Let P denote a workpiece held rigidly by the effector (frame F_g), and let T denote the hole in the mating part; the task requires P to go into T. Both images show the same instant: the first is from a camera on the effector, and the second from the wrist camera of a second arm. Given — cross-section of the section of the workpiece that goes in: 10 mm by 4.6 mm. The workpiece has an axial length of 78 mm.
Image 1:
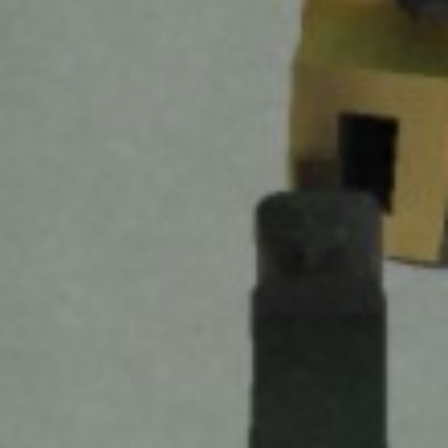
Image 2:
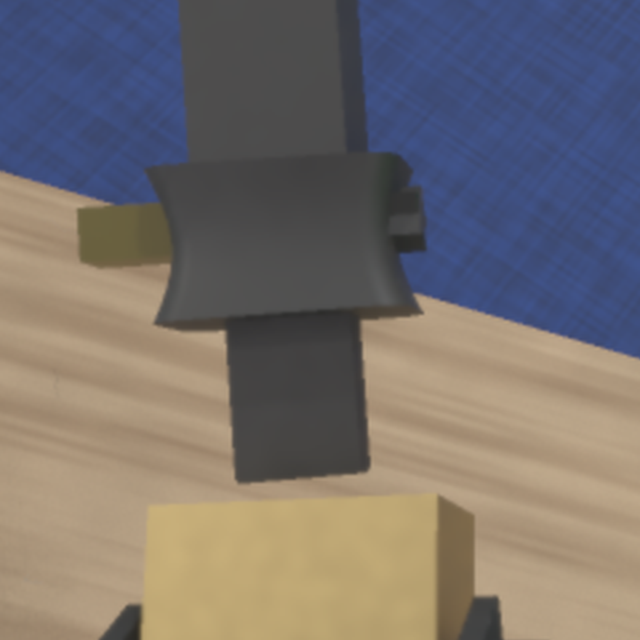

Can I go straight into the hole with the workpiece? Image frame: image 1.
No. Swing the workpiece's tail end 9.7° to the left, pivoting on its tip. Twist it 3.8° clockwise, as seen from its tail end. Shift the workpiece 3.4 mm to the right and 3.4 mm toward the viewer. Then guide it straight in.
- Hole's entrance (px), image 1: (366, 163)
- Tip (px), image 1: (320, 198)
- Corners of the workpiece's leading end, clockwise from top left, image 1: (296, 159), (341, 158), (343, 237), (299, 238)
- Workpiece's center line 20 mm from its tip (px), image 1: (320, 327)
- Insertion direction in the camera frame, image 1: [0.16, -0.43, 0.89]
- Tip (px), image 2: (304, 478)
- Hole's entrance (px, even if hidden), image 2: (323, 510)
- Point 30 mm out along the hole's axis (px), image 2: (332, 154)
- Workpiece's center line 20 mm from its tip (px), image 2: (288, 239)
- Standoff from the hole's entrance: 3.2 mm
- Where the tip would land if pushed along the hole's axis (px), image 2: (303, 517)
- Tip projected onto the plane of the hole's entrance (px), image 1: (325, 182)

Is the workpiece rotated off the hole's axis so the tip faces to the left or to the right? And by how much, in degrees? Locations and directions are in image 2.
Right, 5.1°

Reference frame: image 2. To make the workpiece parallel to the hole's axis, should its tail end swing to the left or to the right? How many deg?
Right, 5.1°

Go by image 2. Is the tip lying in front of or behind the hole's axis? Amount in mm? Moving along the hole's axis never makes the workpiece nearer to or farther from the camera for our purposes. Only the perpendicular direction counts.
Behind, 4.6 mm

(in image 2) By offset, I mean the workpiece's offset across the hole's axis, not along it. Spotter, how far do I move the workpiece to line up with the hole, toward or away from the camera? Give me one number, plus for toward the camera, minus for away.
+4.6 mm
